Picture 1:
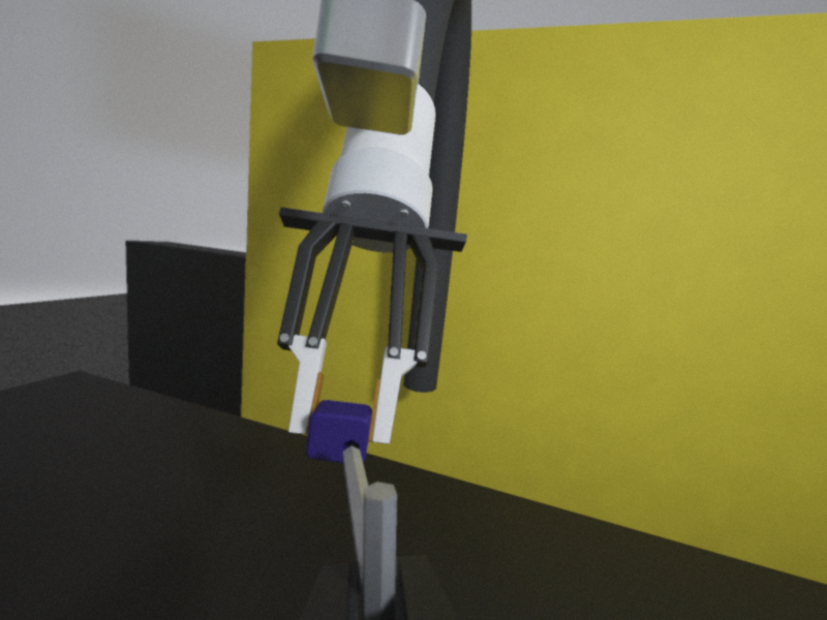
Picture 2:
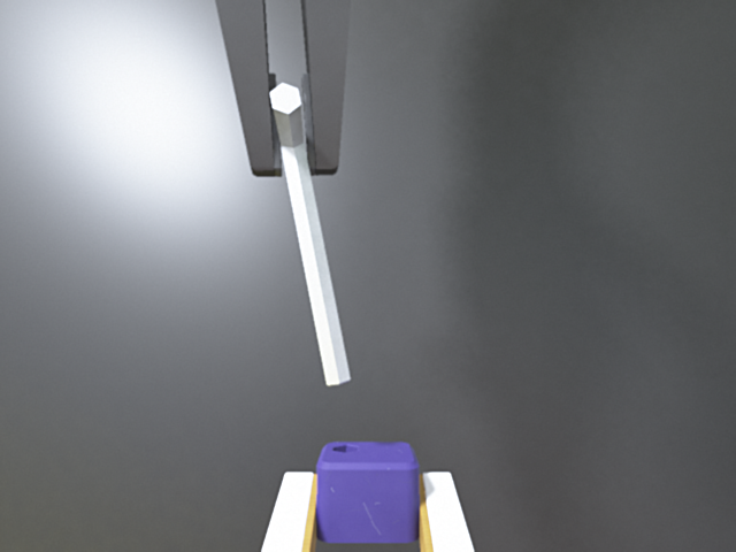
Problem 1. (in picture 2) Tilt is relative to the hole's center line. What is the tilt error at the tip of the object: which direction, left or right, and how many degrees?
Right, 12°

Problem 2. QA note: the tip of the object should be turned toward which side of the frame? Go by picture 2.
Left

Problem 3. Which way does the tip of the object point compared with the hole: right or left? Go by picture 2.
Right

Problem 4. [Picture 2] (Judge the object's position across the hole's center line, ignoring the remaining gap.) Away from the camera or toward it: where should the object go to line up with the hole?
Away from it

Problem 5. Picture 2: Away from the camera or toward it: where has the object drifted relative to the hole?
Toward it

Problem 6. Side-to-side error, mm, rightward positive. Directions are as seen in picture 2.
-2.2 mm
